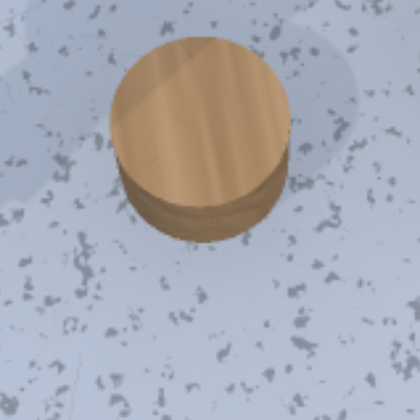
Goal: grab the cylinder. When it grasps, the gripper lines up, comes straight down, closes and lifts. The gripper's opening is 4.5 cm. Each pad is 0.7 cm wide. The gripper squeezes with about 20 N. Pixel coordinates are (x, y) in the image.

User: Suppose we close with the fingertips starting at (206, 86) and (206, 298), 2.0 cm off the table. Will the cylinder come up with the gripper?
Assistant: No.
